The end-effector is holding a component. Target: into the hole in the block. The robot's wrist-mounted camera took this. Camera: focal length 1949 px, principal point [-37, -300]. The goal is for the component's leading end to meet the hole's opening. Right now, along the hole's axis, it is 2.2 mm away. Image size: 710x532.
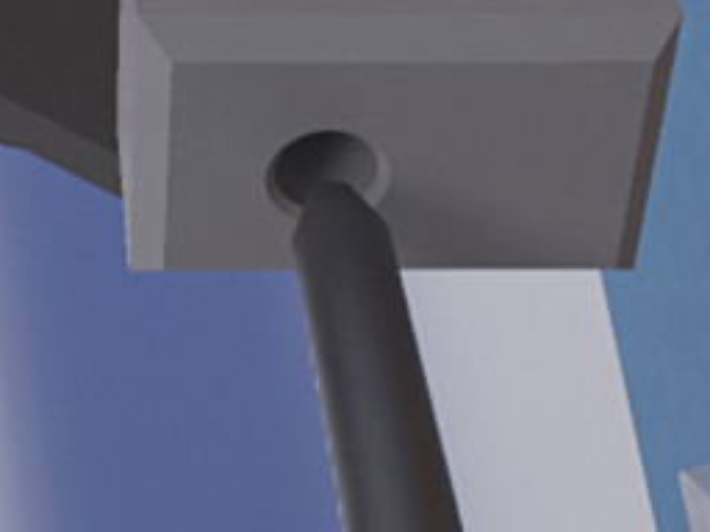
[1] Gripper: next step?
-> It's lined up and straight, so push it straight in.
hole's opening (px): [327, 177]
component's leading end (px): [332, 200]
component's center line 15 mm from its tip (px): [369, 376]
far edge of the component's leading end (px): [336, 219]
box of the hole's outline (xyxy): [275, 137, 379, 216]
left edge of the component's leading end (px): [306, 205]
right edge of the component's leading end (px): [358, 196]
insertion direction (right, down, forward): [0.02, -0.47, 0.88]
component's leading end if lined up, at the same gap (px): [332, 200]
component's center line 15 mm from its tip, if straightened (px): [369, 376]
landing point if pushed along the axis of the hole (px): [327, 177]
